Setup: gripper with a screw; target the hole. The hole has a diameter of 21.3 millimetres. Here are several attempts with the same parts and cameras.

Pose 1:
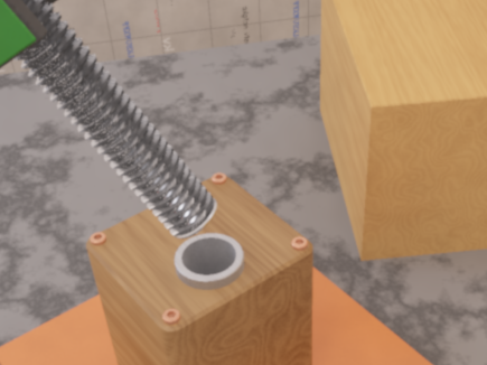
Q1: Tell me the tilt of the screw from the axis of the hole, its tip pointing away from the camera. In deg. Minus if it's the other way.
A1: -10
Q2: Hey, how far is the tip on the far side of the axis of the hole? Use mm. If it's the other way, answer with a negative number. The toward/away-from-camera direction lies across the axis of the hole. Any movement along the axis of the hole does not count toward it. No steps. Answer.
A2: -12
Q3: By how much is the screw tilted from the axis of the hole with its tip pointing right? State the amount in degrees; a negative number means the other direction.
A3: 30
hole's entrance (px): (208, 255)
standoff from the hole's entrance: 30 mm

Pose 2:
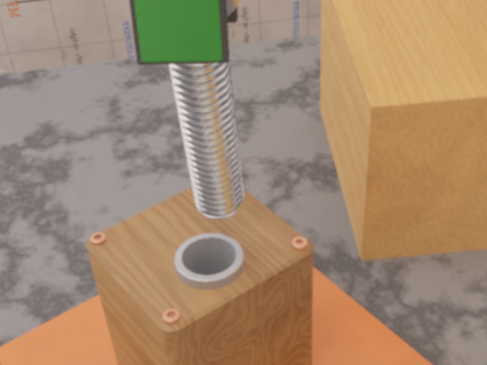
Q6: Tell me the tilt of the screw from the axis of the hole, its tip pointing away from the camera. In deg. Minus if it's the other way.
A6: 11
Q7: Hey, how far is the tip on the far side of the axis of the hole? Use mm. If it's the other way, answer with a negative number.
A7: 18
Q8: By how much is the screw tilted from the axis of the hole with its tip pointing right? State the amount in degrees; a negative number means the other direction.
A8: 2
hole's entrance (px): (208, 255)
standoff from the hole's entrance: 12 mm

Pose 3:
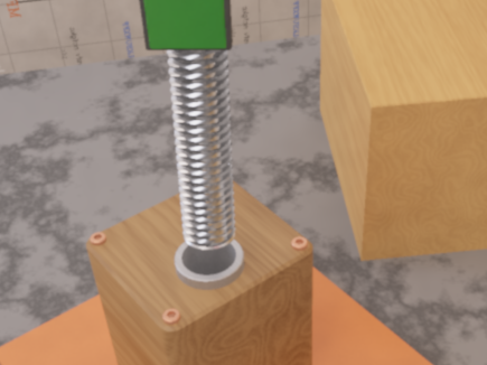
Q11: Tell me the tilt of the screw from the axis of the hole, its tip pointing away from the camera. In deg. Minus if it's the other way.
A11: -7
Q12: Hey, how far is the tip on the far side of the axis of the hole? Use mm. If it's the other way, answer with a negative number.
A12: -2
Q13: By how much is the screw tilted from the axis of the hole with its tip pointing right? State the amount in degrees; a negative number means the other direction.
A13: -2
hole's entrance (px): (208, 255)
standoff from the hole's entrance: 12 mm

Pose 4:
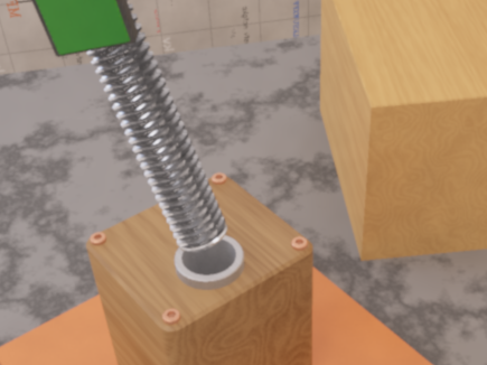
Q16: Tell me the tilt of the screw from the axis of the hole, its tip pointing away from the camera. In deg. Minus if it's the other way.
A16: -15
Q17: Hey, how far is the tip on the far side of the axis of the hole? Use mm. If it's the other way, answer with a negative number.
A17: -8
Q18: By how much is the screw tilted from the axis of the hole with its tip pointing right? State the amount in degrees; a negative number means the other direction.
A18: 16
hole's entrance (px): (208, 255)
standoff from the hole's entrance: 17 mm
